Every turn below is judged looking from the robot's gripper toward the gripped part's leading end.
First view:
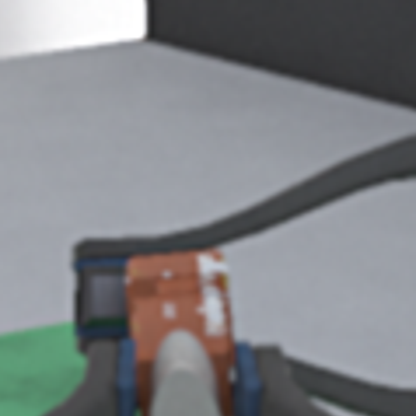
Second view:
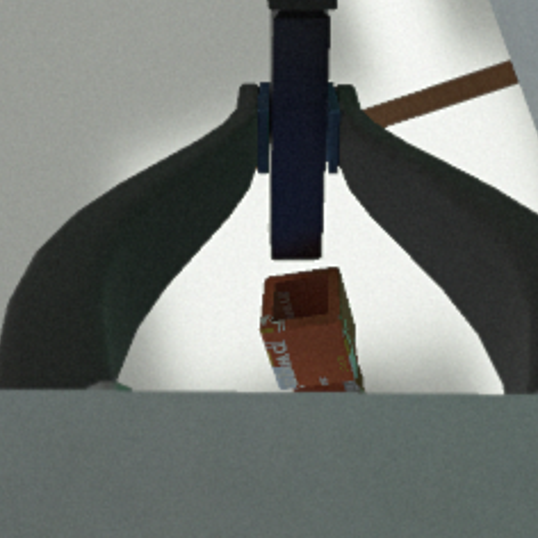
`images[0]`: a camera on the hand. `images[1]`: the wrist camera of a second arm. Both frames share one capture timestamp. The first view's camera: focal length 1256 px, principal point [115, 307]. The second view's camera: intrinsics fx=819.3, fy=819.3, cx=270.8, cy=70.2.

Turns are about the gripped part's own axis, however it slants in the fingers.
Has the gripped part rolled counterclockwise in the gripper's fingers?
yes
